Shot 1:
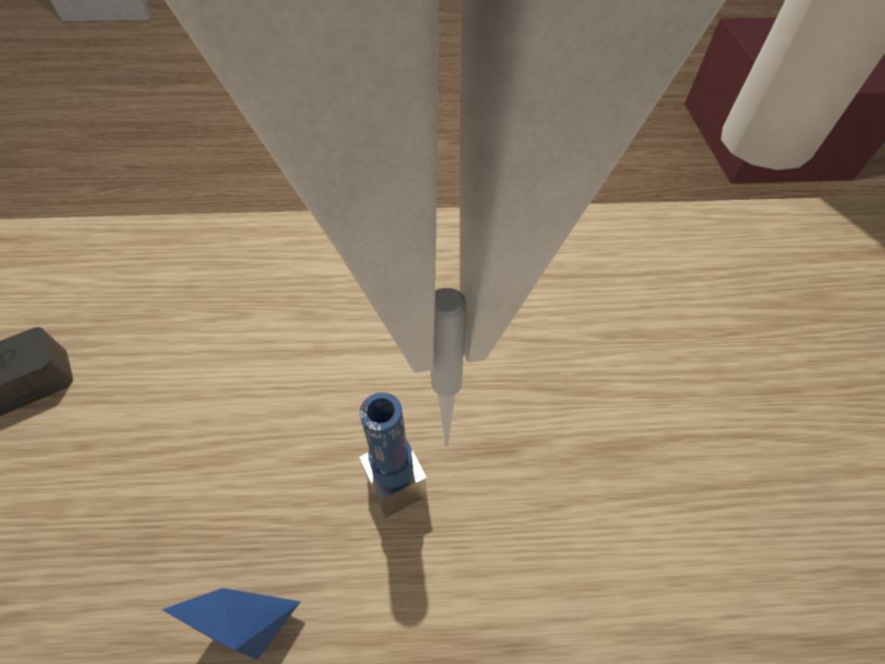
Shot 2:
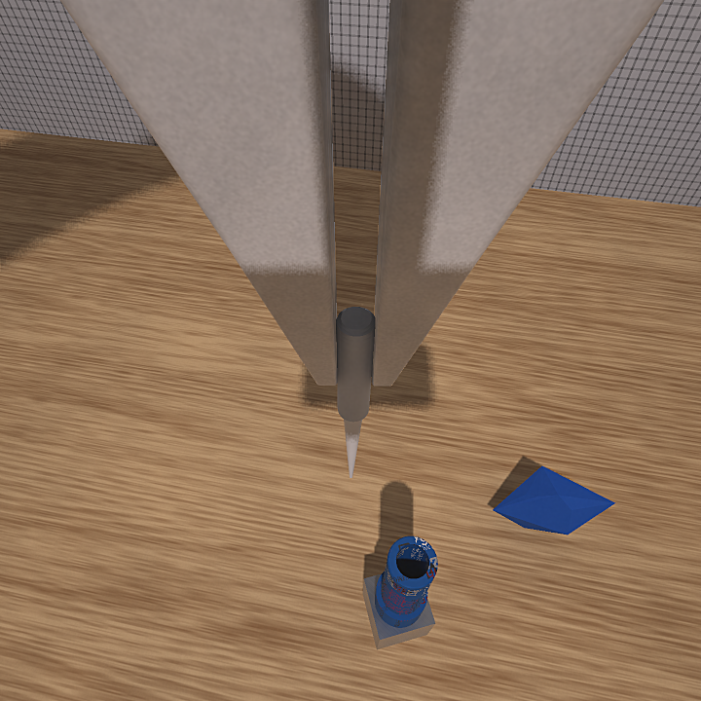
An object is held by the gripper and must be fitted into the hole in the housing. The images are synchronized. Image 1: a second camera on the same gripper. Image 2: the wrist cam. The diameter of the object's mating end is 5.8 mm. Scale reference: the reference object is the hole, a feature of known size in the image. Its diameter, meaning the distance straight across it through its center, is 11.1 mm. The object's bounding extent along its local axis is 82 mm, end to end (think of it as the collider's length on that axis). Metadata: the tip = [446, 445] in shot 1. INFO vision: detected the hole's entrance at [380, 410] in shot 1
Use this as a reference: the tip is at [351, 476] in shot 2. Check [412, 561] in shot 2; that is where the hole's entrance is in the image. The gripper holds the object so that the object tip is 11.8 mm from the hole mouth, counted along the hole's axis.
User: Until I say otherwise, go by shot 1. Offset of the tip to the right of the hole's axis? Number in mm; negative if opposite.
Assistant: 23
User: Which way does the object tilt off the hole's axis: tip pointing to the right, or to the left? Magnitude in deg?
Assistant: 0.7 degrees right
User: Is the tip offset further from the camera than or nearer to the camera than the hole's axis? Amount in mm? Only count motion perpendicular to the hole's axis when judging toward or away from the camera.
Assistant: 22 mm nearer
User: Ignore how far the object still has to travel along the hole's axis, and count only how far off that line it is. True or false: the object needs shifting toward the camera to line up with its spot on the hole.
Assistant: False
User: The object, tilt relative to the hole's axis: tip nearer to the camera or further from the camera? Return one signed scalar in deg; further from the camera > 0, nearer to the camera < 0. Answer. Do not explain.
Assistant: 0.6
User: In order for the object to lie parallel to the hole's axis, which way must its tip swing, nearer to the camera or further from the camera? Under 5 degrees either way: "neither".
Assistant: neither
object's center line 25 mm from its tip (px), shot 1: [446, 413]
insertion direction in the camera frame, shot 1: [0.00, 0.58, 0.81]
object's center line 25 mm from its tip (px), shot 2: [352, 442]
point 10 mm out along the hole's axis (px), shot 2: [415, 552]
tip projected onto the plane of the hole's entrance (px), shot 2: [351, 489]
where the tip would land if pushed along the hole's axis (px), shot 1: [446, 457]
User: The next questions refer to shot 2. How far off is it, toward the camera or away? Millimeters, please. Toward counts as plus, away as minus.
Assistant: -21 mm
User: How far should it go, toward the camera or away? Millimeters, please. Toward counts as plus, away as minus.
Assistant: +21 mm
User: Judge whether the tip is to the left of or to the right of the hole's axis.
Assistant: left
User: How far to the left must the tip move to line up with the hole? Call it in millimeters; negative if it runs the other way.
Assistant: -24
